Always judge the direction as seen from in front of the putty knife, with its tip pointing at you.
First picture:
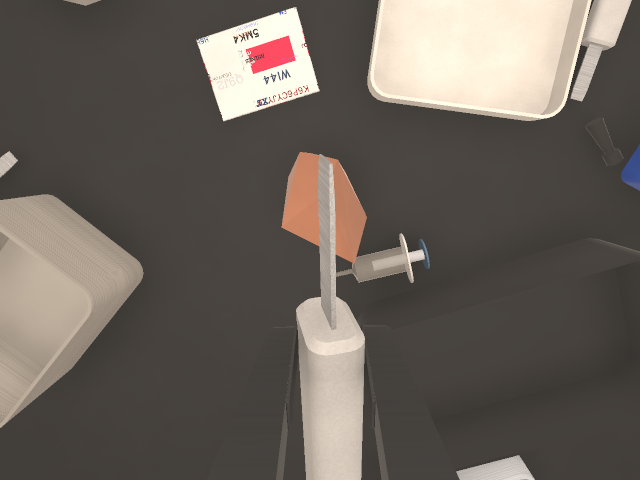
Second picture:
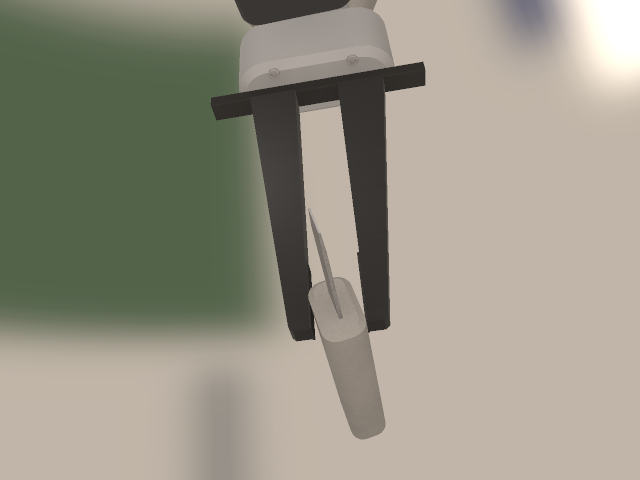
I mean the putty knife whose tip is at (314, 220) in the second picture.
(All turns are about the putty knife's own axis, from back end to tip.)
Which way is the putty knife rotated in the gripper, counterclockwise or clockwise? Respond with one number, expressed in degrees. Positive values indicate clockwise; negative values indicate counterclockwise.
-13.8
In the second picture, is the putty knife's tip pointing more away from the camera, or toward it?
Toward
